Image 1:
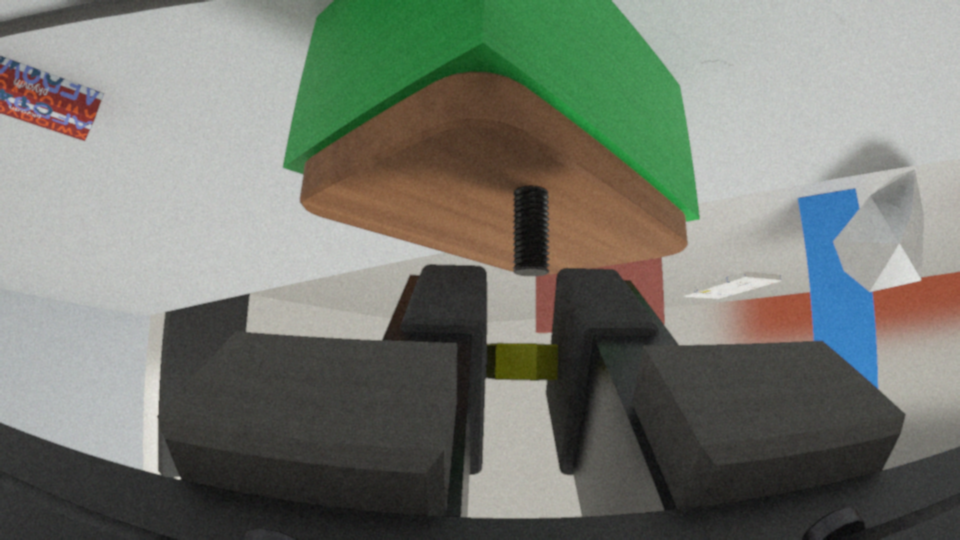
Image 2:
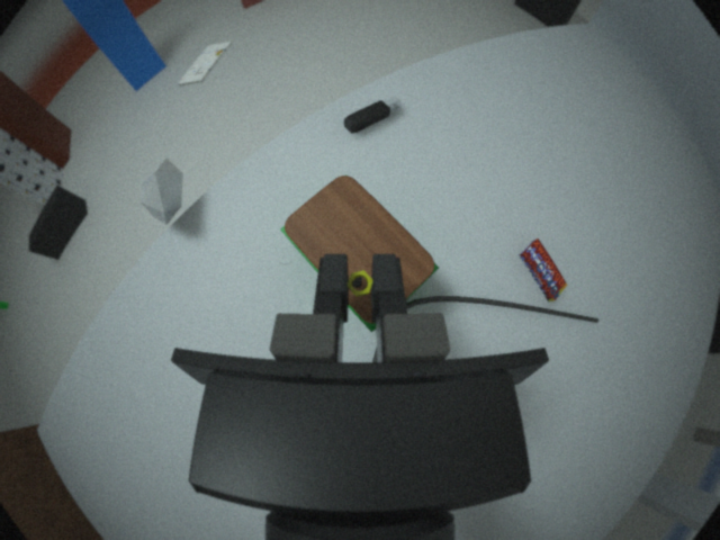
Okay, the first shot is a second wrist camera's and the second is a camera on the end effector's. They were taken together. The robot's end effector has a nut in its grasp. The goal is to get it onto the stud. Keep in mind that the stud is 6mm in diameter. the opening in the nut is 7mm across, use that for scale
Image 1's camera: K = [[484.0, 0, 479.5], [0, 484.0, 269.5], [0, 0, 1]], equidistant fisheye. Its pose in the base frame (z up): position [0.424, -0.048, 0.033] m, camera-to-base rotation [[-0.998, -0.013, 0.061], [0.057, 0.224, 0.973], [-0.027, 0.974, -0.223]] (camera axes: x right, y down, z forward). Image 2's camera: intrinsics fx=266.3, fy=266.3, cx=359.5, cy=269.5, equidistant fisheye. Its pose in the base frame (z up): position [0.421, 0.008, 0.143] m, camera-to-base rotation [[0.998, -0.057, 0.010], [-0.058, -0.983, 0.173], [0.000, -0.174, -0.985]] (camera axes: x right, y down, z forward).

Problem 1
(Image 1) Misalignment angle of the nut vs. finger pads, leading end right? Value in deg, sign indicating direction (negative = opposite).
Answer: +0.2

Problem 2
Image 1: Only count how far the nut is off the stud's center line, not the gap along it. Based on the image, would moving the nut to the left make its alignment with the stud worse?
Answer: Yes

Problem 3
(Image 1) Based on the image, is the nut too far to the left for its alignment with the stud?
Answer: Yes

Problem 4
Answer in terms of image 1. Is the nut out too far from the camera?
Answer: No

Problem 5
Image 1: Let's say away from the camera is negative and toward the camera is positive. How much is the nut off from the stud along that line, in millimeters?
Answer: +4.2 mm

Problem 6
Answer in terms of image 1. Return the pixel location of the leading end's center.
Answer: (521, 344)

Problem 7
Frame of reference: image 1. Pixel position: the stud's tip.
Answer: (531, 272)

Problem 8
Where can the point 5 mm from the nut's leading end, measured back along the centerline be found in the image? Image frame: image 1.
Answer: (520, 378)

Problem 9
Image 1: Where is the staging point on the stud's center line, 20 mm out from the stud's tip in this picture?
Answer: (529, 401)

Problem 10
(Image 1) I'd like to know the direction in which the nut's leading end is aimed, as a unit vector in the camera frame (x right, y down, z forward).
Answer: [0.03, -0.98, 0.19]

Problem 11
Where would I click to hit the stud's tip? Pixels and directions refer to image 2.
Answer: (356, 279)

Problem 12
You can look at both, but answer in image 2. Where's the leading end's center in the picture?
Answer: (359, 284)

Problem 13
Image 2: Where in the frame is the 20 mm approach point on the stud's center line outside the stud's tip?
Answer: (355, 272)

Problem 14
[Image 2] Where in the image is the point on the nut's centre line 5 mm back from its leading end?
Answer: (360, 282)

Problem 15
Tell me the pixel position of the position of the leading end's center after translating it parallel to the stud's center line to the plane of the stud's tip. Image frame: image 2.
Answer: (359, 287)

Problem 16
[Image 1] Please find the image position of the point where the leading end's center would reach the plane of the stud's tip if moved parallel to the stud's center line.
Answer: (522, 266)
